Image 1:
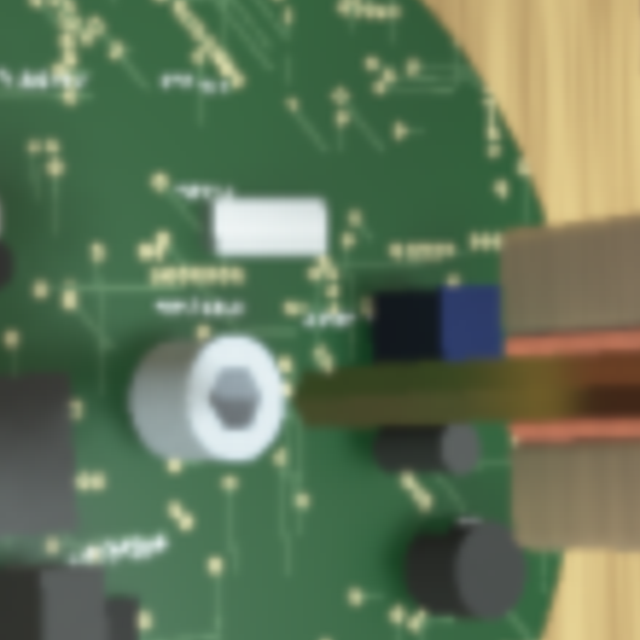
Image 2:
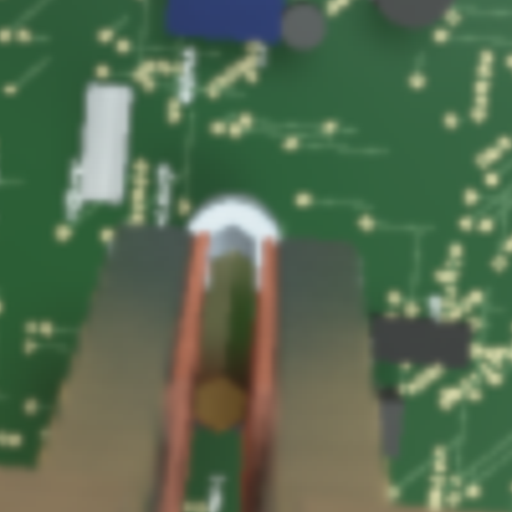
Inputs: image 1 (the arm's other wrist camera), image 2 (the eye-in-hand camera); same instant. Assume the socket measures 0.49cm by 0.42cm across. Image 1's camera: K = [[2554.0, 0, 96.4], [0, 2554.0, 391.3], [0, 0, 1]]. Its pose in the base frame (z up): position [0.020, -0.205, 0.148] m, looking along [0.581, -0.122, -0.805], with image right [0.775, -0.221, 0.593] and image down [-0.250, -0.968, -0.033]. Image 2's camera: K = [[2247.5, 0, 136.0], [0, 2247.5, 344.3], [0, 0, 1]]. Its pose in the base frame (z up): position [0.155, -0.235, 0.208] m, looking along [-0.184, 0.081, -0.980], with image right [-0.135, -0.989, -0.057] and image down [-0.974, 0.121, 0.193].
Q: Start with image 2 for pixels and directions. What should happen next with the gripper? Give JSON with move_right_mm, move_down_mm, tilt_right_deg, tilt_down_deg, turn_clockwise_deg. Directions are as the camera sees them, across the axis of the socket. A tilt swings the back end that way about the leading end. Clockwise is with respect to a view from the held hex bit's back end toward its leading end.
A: {"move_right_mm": -0.2, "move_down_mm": -0.5, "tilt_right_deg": 0, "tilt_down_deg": -5, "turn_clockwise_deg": 0}
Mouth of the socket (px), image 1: (235, 398)
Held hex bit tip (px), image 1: (315, 398)
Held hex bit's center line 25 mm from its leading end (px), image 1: (579, 385)
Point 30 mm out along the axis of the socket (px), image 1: (567, 381)
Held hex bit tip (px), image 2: (232, 272)
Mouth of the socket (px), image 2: (231, 250)
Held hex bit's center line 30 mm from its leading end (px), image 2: (222, 379)
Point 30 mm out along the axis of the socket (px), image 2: (225, 312)
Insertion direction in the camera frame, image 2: [0.06, -0.19, 0.98]
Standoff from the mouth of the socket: 8.6 mm
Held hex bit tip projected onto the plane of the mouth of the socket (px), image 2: (234, 256)
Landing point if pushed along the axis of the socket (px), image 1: (230, 402)
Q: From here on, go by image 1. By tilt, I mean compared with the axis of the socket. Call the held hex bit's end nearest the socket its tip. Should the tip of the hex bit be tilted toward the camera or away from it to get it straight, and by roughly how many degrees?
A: Toward the camera, 5.2°
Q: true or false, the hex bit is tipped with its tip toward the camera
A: false
